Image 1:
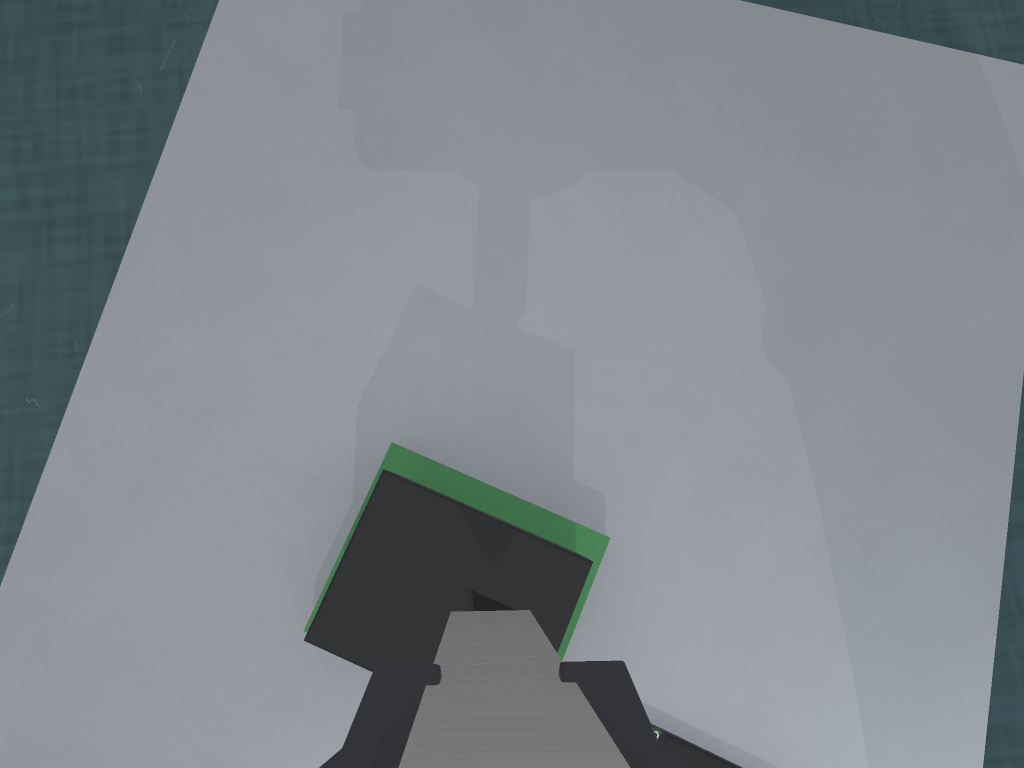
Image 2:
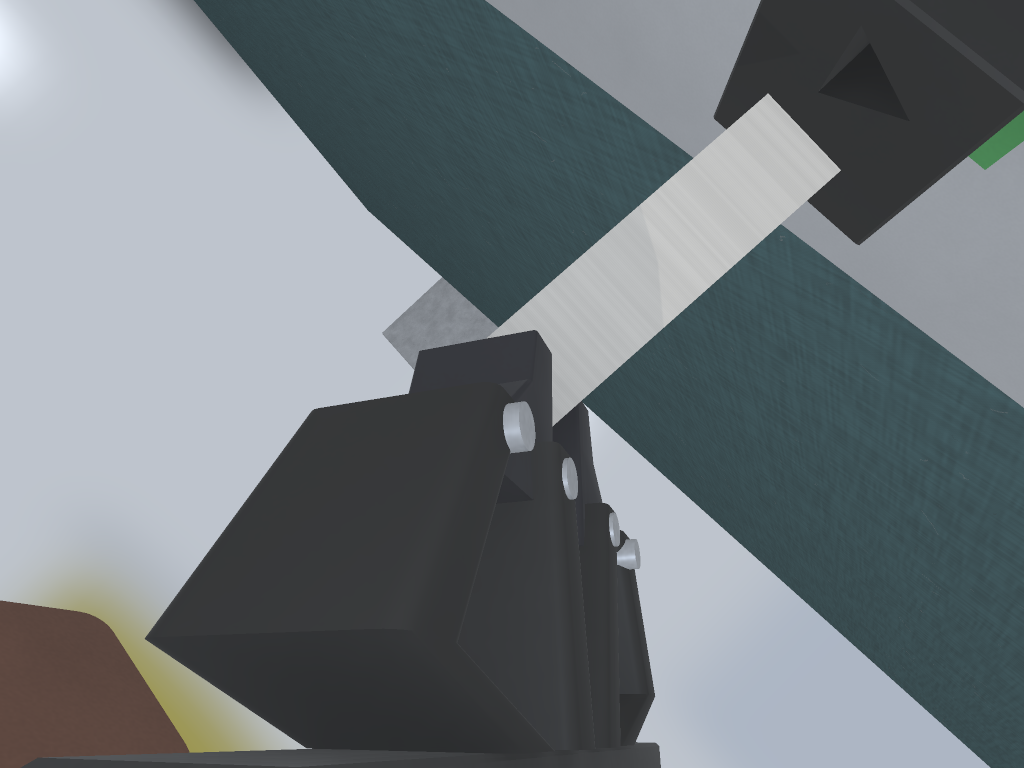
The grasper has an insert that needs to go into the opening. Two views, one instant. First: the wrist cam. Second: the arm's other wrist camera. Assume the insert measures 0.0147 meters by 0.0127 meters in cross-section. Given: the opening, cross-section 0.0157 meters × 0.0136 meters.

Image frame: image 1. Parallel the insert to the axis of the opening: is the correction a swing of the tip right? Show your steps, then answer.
Tip at (490, 634)
50 mm back along its center line: (498, 702)
If it were straight, that would be at (485, 714)
The difference has a component of 12.9 px right
At about 8.89 px/mm, that's 12.9 / 8.89 = 1.5 mm
Its rear end leans asin(1.5 / 50) = 2° that way, so its tip points left
=> Yes
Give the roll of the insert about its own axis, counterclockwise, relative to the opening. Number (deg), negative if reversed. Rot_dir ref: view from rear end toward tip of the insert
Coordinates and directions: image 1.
+24
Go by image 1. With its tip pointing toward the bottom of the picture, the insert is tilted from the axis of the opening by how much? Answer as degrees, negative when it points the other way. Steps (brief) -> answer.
Tip at (490, 634)
50 mm back along its center line: (498, 702)
If it were straight, that would be at (485, 714)
The difference has a component of 12.4 px toward the top of the picture
At about 9.52 px/mm, that's 12.4 / 9.52 = 1.3 mm
Its rear end leans asin(1.3 / 50) = 1° that way, so its tip points toward the bottom of the picture
=> +1
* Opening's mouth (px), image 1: (490, 623)
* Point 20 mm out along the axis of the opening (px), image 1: (489, 642)
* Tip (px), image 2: (791, 145)
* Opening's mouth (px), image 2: (861, 81)
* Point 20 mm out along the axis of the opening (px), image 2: (764, 173)
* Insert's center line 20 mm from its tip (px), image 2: (690, 234)
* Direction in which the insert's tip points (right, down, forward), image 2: [0.75, -0.66, 0.06]
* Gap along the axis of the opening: 14.2 mm
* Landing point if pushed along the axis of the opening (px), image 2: (860, 80)
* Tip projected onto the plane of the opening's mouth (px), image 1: (491, 622)
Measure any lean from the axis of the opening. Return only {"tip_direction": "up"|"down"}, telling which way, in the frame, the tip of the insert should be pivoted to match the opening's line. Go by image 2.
{"tip_direction": "up"}
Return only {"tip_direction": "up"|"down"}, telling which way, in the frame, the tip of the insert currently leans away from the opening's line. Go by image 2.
{"tip_direction": "down"}
